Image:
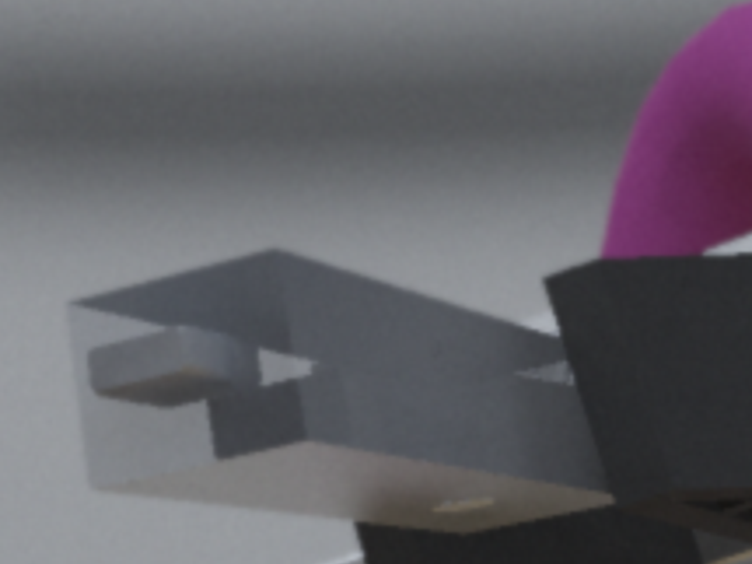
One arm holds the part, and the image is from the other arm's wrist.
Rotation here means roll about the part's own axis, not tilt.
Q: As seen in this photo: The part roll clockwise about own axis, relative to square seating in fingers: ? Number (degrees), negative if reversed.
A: 7
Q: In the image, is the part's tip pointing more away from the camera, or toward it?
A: toward
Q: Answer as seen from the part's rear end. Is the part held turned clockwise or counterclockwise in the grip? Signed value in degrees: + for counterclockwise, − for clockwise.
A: 7
